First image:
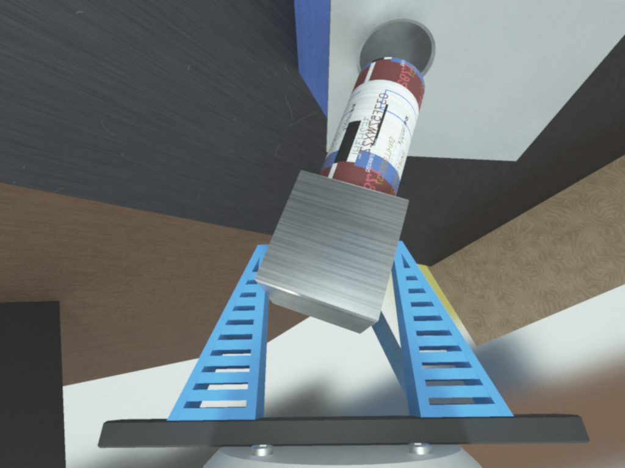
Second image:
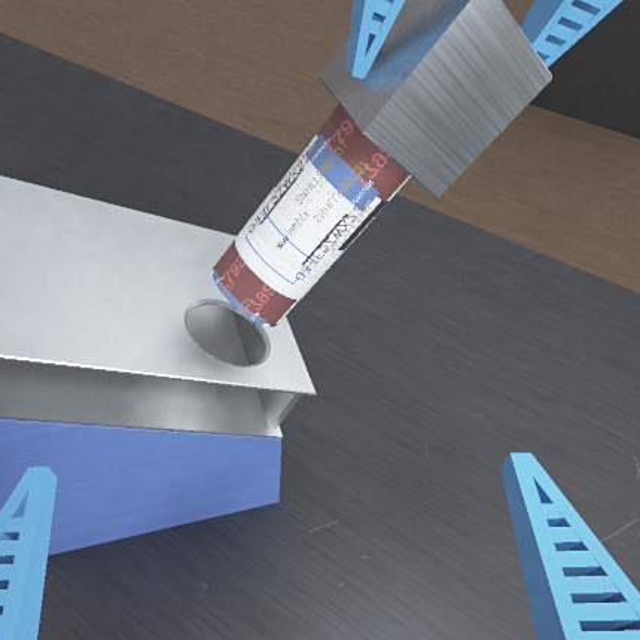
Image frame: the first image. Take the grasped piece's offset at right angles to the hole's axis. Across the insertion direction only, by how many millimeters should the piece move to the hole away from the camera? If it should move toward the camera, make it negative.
-3.6 mm
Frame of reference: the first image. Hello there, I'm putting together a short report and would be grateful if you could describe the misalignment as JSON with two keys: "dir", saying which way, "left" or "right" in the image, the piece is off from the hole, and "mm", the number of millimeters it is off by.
{"dir": "left", "mm": 2.8}
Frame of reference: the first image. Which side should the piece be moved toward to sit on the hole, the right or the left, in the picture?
right
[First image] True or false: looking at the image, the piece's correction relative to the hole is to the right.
True
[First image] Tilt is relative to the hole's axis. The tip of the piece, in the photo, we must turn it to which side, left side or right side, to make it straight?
left
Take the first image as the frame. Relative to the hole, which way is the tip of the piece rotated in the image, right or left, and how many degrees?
Right, 15 degrees
